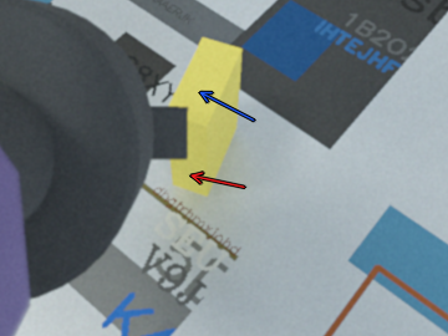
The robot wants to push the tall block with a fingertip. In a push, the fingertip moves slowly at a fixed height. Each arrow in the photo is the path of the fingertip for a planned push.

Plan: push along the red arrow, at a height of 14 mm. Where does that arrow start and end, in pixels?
From (244, 187) to (191, 175)

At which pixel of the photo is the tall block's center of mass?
(205, 120)

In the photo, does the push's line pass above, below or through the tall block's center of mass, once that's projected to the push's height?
Below it

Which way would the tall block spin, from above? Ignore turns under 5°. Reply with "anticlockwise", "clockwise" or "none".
clockwise
